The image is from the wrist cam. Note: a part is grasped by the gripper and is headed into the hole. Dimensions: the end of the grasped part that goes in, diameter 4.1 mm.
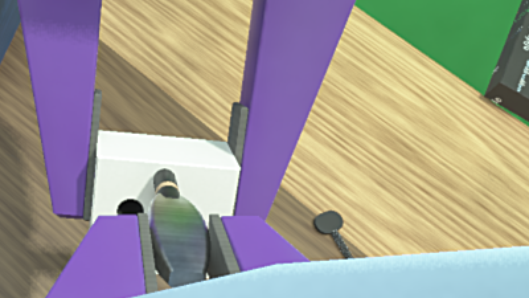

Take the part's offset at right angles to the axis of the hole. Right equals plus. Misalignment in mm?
7 mm
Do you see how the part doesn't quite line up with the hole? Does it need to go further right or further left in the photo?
It needs to go further left.
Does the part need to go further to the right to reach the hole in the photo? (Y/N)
N
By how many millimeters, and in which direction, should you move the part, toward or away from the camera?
6 mm away from the camera
